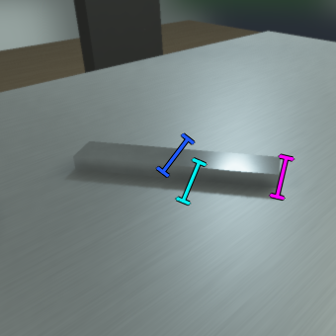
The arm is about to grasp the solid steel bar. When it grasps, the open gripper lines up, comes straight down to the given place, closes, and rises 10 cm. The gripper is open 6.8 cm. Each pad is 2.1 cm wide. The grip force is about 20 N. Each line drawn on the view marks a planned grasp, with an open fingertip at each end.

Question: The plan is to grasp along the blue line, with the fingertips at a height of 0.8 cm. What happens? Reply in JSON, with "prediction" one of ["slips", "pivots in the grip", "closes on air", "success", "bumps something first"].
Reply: {"prediction": "success"}
